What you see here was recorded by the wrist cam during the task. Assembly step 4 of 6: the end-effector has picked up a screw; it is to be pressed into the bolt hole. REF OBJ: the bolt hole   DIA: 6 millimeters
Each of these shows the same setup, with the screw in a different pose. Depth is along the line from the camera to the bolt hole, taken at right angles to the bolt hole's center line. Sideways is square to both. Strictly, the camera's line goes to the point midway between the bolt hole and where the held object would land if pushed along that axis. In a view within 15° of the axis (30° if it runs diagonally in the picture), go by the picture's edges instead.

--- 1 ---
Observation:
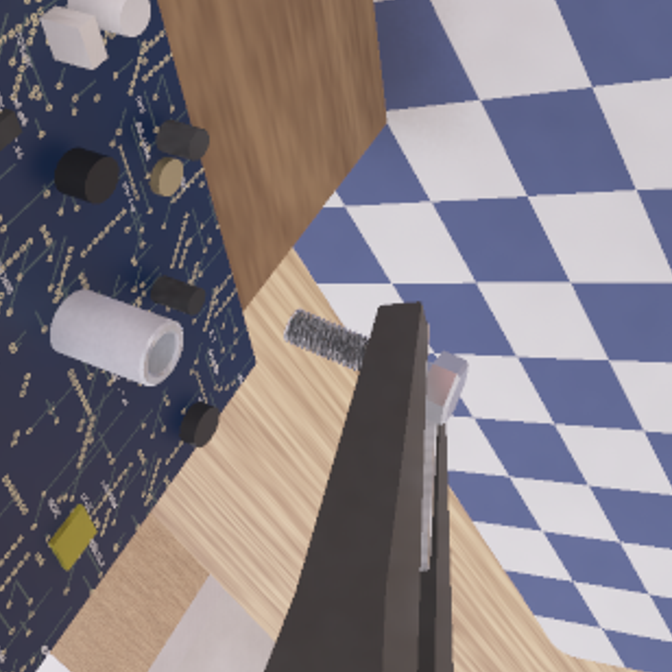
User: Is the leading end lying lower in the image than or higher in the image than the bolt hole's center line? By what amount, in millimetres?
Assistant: 9.4 mm higher

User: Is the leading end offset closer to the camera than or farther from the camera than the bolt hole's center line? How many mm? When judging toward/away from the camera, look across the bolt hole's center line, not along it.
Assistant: 0.6 mm farther

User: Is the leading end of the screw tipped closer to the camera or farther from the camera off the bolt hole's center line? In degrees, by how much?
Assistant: 8.1° closer
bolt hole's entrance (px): (164, 354)
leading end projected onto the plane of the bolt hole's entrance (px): (193, 290)
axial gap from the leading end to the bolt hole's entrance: 16.2 mm

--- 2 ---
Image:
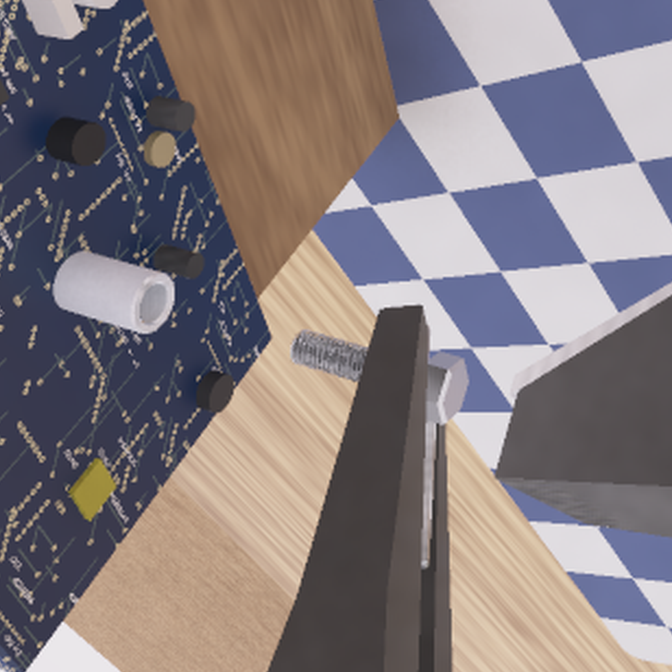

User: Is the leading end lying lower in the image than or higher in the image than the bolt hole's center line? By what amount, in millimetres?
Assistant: 0.0 mm

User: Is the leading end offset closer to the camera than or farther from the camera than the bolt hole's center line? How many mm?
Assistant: 0.0 mm

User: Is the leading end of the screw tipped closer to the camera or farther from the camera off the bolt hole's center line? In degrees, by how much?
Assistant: 0.0°
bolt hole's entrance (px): (155, 303)
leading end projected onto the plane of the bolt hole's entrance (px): (155, 303)
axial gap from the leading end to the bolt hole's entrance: 26.1 mm

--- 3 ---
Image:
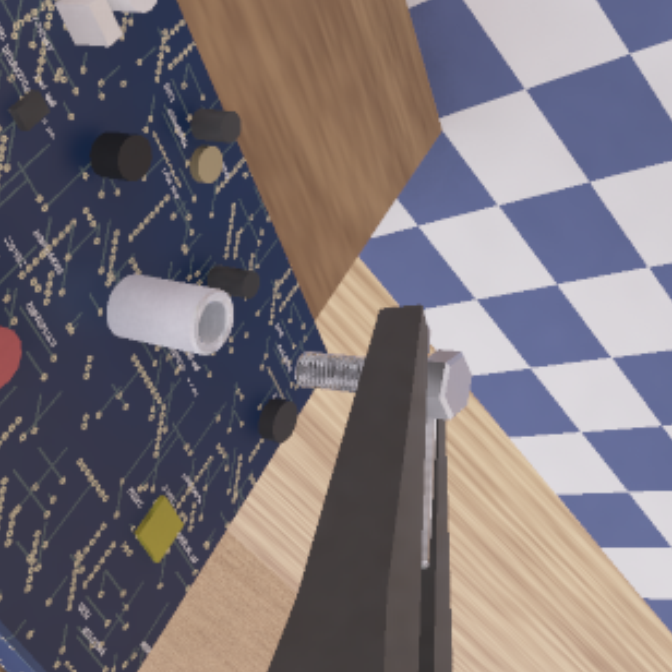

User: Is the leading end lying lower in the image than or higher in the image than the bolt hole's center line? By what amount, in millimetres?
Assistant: 3.7 mm lower

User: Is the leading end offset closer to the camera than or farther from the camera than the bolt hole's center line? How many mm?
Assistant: 6.8 mm farther

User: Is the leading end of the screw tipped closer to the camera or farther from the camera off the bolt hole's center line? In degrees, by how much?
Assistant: 3.0° farther
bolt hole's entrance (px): (214, 322)
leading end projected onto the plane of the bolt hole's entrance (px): (235, 354)
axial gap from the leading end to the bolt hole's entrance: 12.2 mm

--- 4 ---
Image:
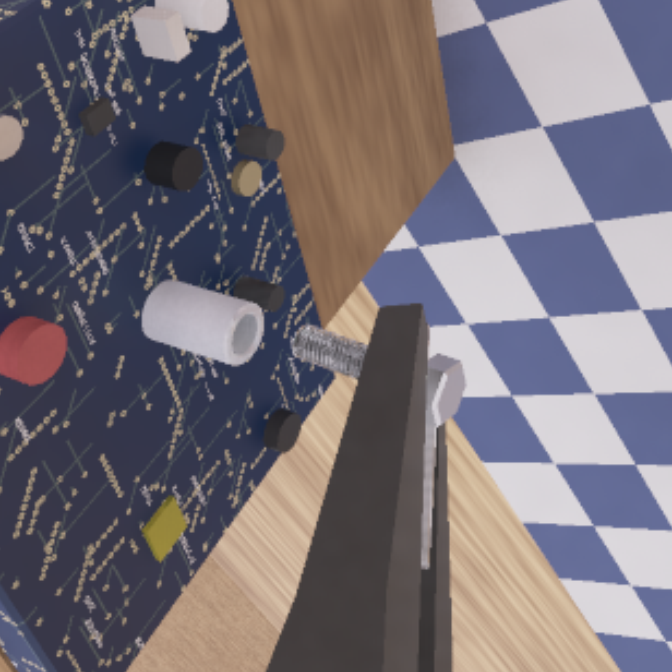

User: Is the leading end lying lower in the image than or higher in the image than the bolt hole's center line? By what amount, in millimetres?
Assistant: 1.5 mm higher

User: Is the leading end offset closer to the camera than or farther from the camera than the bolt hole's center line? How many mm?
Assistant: 1.9 mm closer

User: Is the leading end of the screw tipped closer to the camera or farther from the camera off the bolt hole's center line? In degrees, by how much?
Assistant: 1.8° farther
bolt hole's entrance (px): (246, 334)
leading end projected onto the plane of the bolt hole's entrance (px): (242, 322)
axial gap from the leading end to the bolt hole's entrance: 10.4 mm

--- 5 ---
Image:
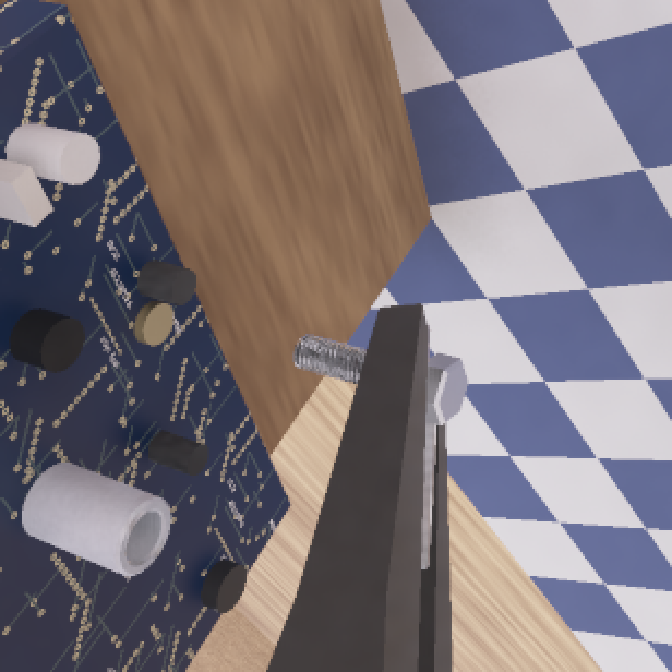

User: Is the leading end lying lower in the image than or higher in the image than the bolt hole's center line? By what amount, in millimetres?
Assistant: 27.9 mm higher

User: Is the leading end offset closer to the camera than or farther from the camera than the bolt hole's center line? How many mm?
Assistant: 14.6 mm farther

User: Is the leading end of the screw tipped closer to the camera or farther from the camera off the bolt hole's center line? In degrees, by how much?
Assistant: 3.2° farther
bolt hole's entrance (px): (146, 537)
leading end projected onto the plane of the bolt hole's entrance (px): (289, 346)
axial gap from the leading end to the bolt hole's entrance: 2.4 mm

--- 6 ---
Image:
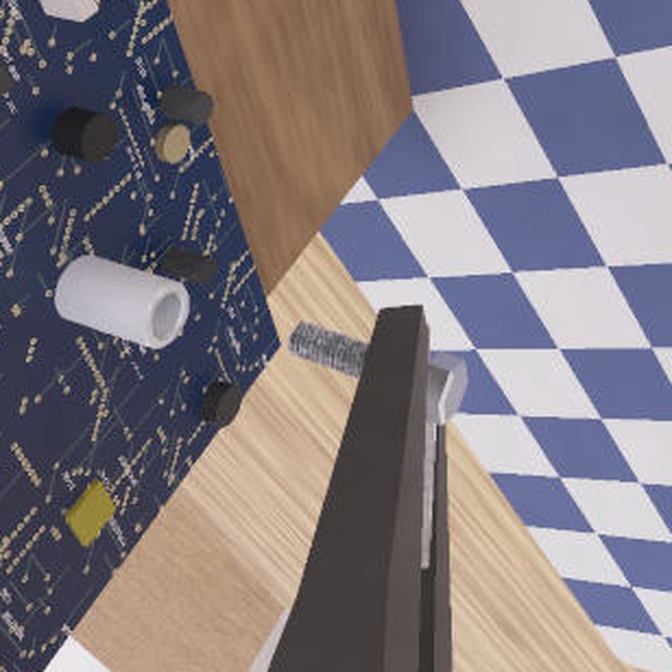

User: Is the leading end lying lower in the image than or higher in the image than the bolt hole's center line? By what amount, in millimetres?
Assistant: 2.5 mm higher

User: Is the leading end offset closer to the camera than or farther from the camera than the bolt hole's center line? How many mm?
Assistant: 9.5 mm farther

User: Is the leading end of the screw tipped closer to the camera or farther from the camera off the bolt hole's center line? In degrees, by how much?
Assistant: 2.2° closer
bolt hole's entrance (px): (168, 315)
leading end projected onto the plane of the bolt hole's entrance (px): (212, 310)
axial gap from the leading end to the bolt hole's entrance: 14.6 mm

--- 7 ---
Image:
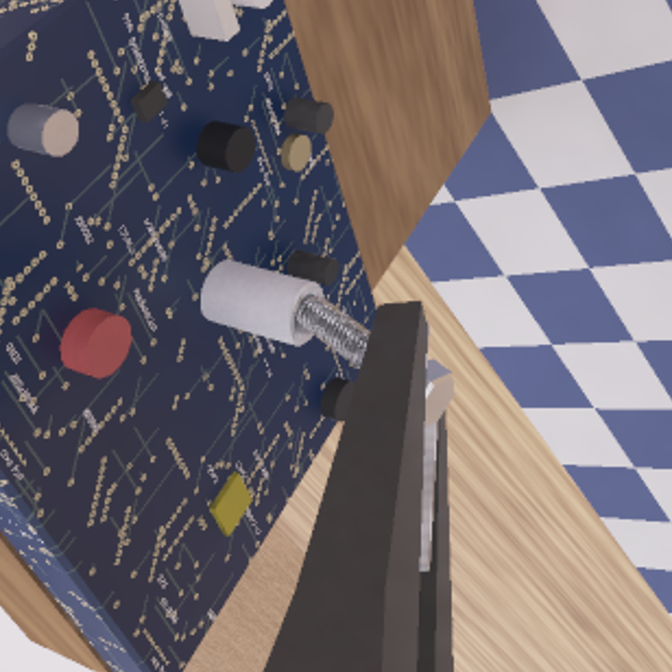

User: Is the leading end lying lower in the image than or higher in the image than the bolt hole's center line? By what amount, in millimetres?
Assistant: 0.8 mm higher

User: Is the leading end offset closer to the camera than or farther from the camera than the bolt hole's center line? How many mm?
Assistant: 1.3 mm closer

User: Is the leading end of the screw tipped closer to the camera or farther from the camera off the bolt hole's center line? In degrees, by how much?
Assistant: 5.0° farther
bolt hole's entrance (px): (307, 314)
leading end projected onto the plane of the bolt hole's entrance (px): (305, 308)
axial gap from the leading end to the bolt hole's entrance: 0.8 mm

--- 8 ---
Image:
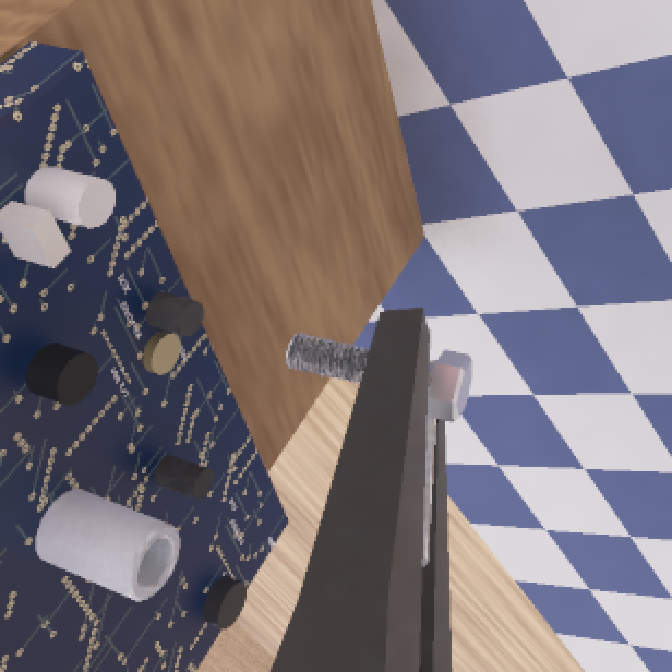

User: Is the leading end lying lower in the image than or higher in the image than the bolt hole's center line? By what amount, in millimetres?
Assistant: 30.2 mm higher

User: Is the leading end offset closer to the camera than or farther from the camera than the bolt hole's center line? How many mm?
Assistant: 2.9 mm farther

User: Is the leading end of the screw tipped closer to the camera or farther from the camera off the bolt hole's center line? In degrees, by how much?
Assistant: 10.0° closer
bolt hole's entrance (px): (156, 563)
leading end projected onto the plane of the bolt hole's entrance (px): (262, 340)
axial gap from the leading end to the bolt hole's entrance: 5.2 mm
